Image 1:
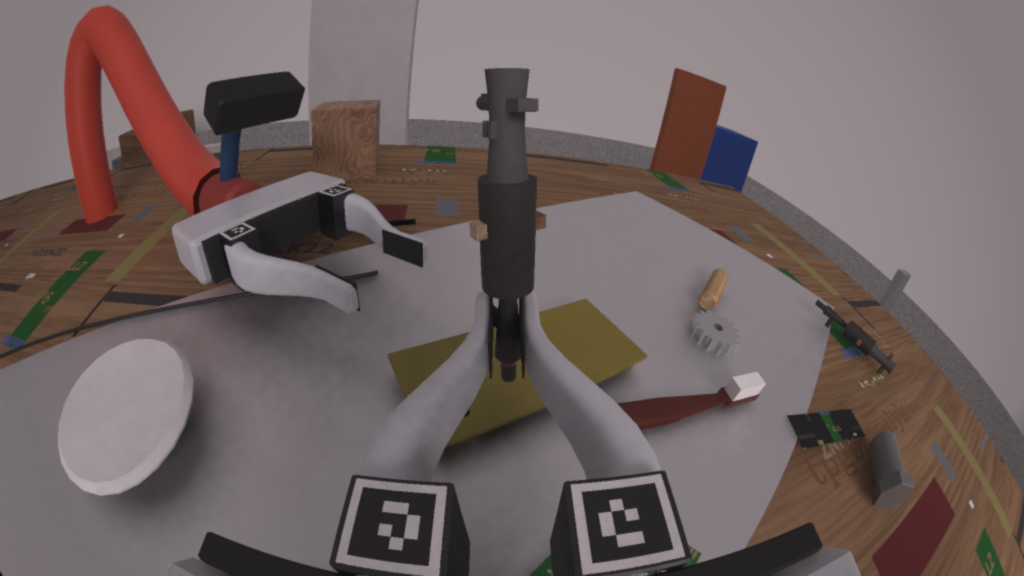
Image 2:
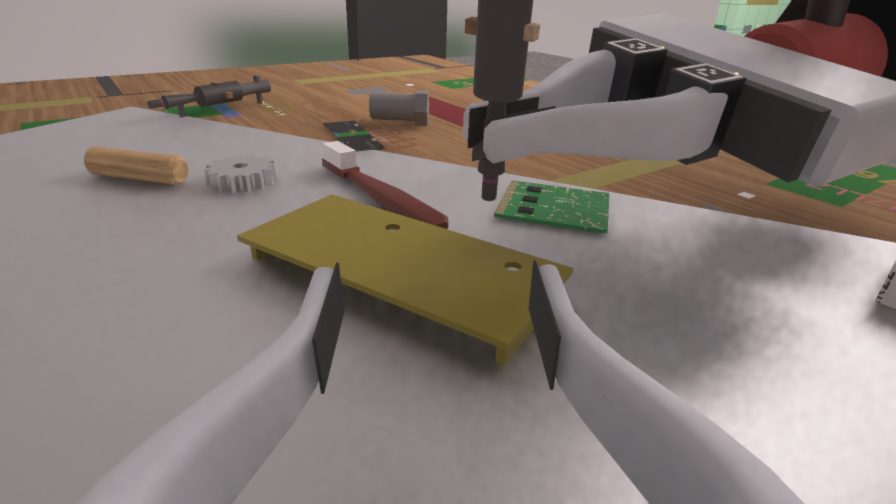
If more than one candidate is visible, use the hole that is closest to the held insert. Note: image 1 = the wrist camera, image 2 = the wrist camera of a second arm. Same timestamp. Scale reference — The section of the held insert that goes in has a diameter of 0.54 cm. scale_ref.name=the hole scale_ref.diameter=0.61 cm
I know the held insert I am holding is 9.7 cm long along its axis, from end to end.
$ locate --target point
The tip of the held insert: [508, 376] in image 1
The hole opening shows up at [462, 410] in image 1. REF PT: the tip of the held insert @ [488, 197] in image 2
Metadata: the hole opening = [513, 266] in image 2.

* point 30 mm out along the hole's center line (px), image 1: [465, 358]
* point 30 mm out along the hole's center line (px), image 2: [521, 184]
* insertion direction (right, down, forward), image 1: [-0.14, 0.82, 0.56]
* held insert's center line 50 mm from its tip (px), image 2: [501, 50]
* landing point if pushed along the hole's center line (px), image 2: [485, 248]
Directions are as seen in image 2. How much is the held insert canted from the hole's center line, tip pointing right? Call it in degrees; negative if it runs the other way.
-1
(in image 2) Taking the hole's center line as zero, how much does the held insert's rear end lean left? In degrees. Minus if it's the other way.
-1
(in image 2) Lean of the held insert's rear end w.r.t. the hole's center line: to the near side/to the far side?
near side
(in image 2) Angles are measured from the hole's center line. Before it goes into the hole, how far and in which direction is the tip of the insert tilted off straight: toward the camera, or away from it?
9° away from the camera
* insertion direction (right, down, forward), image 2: [-0.03, 0.88, 0.48]
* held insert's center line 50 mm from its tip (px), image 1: [507, 245]
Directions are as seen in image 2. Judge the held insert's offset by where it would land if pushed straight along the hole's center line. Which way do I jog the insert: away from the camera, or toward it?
toward
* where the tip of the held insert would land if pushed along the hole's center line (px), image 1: [502, 409]
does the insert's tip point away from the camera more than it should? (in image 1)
no
